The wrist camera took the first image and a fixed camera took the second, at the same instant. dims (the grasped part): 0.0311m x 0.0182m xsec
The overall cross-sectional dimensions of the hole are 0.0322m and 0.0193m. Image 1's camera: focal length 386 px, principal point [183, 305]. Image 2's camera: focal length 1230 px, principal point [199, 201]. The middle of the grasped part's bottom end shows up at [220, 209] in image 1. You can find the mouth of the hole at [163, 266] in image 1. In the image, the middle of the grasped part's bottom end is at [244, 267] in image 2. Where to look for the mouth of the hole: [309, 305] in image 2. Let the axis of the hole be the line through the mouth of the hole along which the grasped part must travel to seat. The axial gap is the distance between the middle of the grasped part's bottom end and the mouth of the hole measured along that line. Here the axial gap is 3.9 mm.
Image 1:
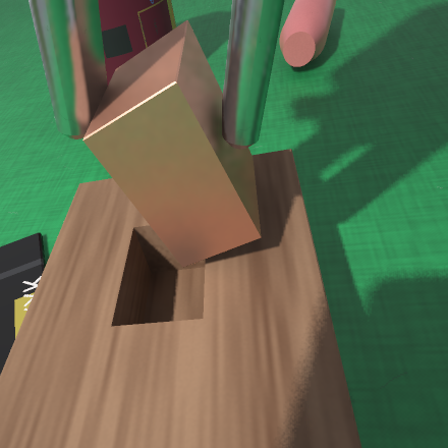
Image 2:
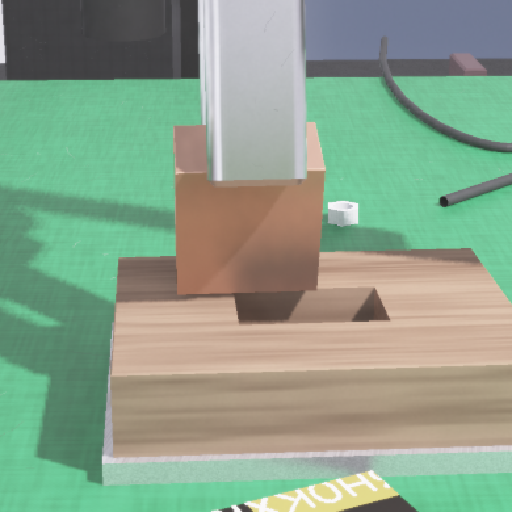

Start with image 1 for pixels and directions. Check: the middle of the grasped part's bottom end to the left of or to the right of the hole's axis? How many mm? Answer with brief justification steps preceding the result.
Bottom at [220, 209], hole at [163, 266]
Gap along the axis ≈ 3.9 mm
Pushed straight in, it lands at [222, 222]
Its miss has a component of 68.3 px right
Scale that way ≈ 4.24 px/mm
Offset = 68.3 / 4.24 = 16.1 mm
Answer: right, 16.1 mm
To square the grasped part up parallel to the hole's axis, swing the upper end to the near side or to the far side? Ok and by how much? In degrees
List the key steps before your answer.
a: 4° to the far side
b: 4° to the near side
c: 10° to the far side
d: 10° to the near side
If it were straight, the grasped part would be seen about 54° from end-on
It's seen about 58° from end-on
Its upper end leans 58 - 54 = 4° to the far side, so its bottom points to the near side
Answer: b
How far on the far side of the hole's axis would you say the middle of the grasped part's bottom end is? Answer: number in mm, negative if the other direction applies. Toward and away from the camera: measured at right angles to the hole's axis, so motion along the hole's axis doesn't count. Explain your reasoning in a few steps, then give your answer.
Image 1: bottom at [220, 209], hole at [163, 266]
Image 2: bottom at [244, 267], hole at [309, 305]
Let g be the gap along the axis, d the offset away from image 1's camera, and s the offset to the right in image 1
s ≈ 16.1 mm
In image 1 it looks 8.4 mm out along the axis: 0.75 g + 0.66 d - 0.08 s = 8.4
In image 2 it looks -14.9 mm across the axis (right is positive): -0.95 d - 0.33 s = -14.9
Solving: g = 4.0 mm, d = 10.1 mm
Answer: 10.1
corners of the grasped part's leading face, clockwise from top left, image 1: [190, 187], [253, 157], [261, 238], [183, 268]
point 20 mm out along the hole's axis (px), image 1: [137, 192]
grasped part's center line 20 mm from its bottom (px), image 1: [177, 136]
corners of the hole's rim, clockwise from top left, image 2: [233, 290], [374, 286], [390, 320], [238, 324]
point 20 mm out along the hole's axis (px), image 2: [310, 218]
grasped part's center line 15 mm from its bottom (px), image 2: [245, 214]
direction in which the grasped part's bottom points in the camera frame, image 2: [0.00, 0.81, 0.59]
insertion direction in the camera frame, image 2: [0.01, 0.95, 0.31]
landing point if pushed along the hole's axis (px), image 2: [244, 283]
